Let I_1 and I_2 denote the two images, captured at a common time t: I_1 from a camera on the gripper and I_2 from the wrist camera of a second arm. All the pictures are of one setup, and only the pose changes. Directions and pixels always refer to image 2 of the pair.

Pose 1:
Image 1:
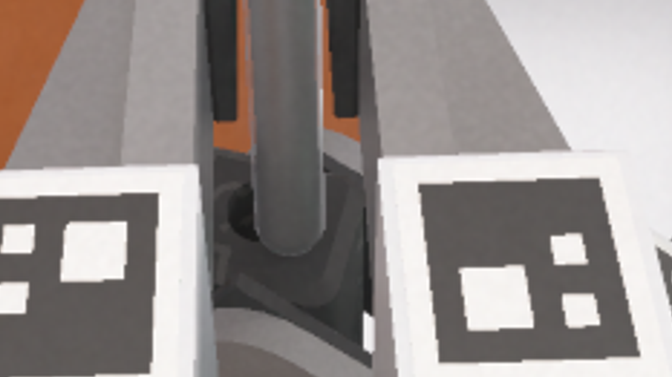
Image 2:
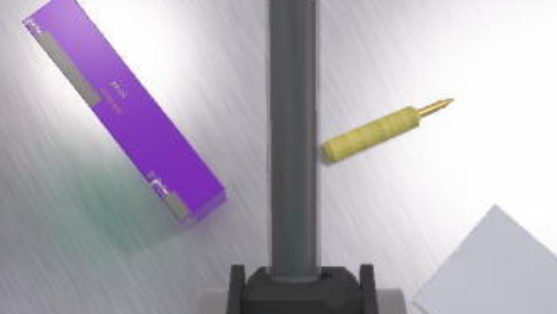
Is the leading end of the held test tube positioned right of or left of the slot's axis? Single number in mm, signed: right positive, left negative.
-2

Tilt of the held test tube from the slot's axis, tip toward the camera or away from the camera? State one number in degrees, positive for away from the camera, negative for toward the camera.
0

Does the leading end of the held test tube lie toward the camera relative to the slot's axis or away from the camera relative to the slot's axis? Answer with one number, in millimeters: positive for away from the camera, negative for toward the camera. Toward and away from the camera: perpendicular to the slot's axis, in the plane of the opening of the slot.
-4

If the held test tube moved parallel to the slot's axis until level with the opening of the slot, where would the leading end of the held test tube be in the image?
(294,279)

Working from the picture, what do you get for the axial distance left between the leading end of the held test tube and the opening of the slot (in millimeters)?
0 mm

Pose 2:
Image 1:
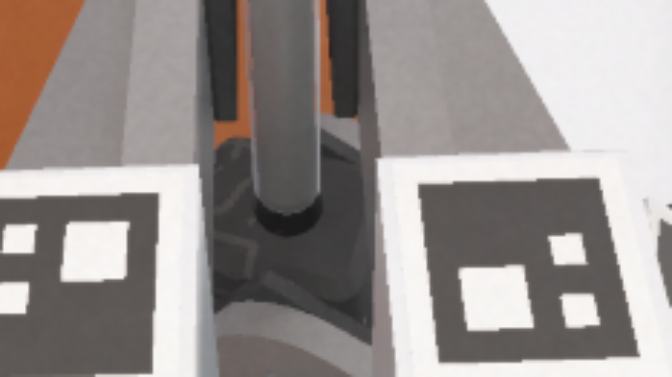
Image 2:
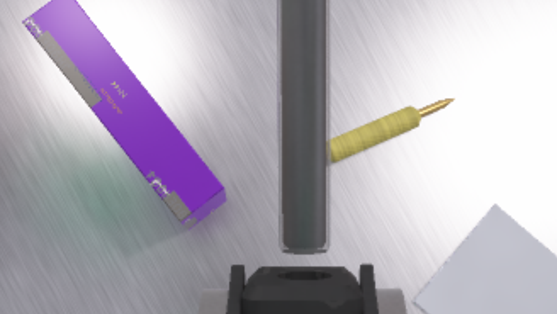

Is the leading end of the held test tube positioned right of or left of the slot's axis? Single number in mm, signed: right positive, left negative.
0

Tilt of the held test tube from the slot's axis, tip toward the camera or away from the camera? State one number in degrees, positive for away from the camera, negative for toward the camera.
0

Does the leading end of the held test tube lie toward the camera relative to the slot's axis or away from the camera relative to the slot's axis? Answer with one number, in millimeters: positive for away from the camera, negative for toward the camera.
0

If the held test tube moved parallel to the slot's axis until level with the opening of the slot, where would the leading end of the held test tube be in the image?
(304,275)

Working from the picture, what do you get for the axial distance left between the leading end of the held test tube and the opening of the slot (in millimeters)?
4 mm

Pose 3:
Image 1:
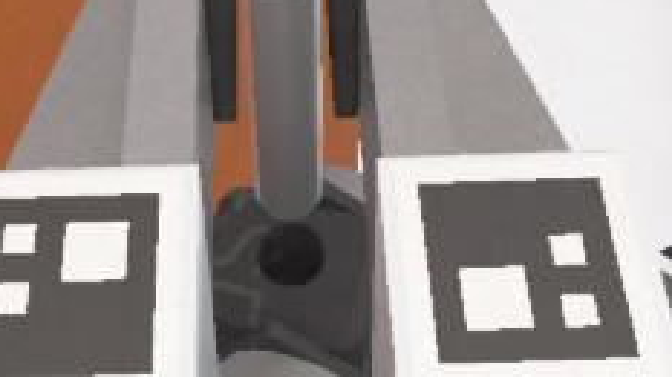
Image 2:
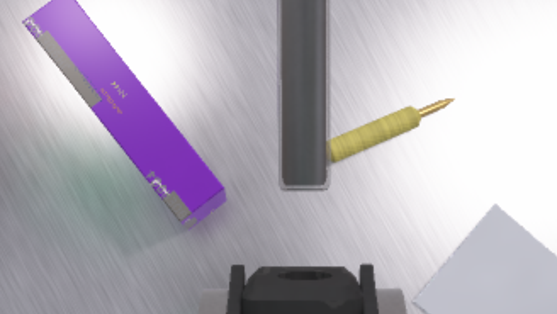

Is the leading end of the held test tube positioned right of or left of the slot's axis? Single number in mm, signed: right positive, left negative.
0

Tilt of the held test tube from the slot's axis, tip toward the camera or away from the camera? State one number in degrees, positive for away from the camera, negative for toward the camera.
0

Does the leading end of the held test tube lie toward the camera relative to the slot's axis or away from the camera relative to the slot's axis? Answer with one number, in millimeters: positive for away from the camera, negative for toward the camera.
0

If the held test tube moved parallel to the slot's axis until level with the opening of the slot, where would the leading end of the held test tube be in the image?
(304,275)

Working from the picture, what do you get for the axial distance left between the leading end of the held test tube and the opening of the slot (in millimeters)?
14 mm

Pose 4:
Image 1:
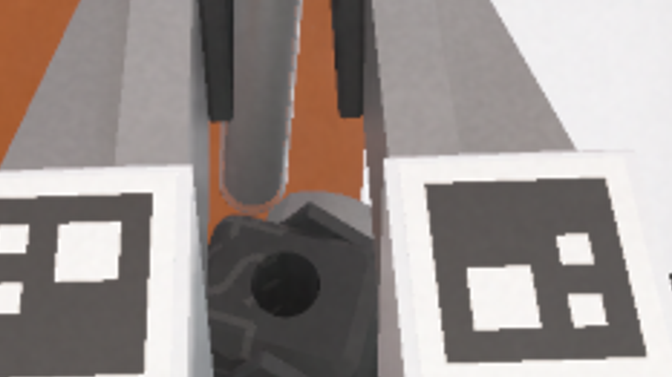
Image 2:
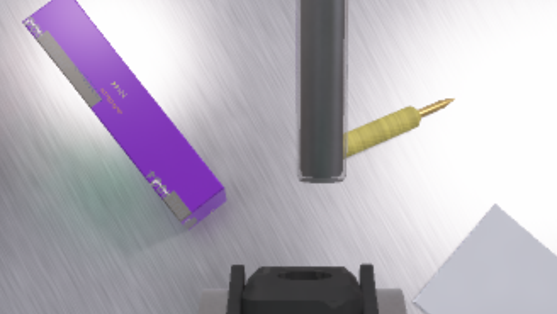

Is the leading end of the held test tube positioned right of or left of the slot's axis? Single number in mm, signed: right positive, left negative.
3

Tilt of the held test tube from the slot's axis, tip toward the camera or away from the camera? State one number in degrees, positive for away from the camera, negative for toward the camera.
4

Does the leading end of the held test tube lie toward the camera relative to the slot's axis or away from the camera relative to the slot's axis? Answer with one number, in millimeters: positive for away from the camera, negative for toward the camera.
5

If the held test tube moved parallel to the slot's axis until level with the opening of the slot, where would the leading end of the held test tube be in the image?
(321,270)

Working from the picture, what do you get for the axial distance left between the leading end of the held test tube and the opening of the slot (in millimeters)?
15 mm

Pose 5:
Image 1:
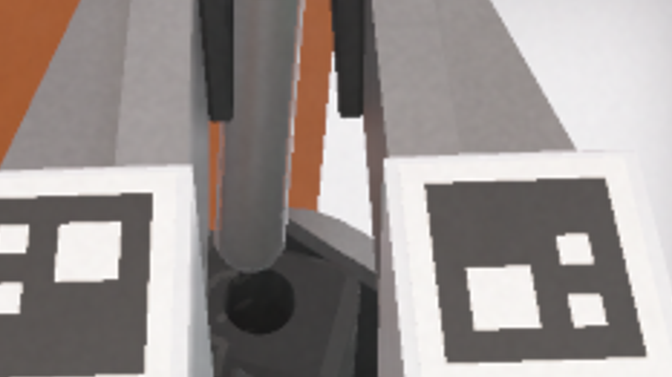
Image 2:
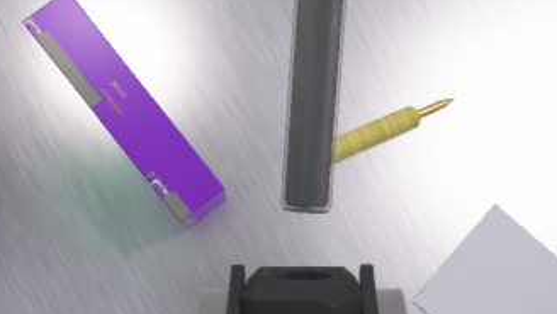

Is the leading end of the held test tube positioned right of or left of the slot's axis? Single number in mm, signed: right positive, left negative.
0

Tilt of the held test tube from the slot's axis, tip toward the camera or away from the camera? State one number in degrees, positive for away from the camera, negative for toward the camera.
1

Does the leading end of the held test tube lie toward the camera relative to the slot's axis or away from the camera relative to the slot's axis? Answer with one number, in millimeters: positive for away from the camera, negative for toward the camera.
1

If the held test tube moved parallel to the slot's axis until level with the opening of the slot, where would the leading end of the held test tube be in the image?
(305,274)

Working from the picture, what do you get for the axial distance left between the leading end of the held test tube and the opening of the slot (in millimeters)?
11 mm
